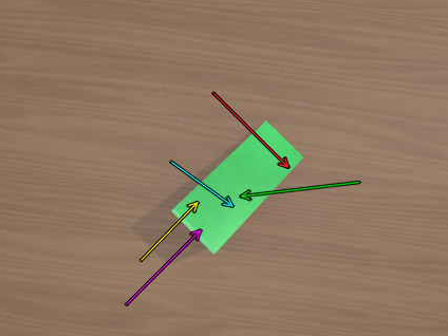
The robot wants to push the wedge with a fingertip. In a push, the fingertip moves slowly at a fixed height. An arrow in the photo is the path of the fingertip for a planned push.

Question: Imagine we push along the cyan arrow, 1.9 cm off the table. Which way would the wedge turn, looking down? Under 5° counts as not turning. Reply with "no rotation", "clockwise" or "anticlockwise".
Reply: anticlockwise
